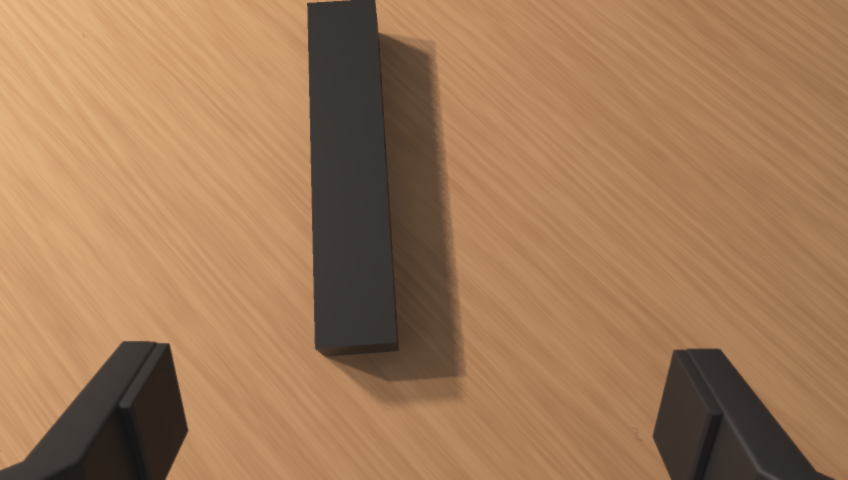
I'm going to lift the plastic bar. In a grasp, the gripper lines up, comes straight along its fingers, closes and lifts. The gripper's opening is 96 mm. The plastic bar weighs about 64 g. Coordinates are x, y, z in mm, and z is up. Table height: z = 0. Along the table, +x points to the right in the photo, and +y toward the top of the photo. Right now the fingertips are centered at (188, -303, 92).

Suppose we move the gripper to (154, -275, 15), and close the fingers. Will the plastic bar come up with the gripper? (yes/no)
yes

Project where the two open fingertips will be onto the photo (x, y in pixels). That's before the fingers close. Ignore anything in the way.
(174, 318) and (463, 322)

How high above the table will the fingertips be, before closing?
15 mm

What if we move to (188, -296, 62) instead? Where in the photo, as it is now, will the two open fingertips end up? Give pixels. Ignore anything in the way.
(227, 367) and (614, 372)

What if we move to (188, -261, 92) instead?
(203, 192) and (639, 198)
